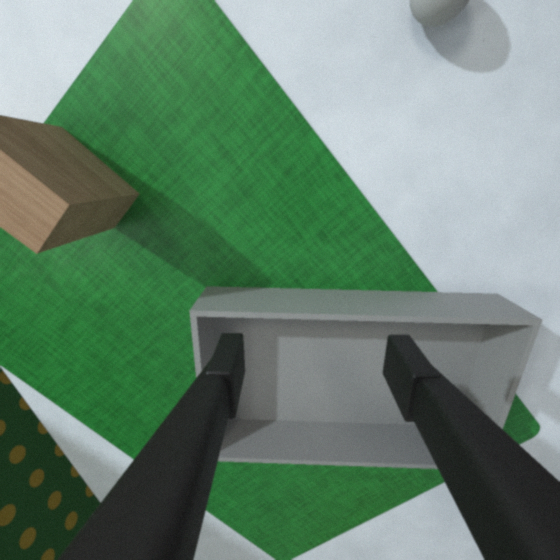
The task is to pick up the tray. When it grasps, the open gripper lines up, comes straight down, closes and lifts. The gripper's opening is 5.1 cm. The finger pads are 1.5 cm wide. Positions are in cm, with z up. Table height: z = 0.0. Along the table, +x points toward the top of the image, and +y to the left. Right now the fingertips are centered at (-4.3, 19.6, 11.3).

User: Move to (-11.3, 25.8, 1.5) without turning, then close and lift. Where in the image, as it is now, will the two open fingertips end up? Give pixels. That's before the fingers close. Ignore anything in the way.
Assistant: (184, 354) and (250, 355)

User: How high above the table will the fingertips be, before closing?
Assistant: 1.5 cm

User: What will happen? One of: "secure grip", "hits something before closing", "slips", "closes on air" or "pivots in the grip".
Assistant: secure grip
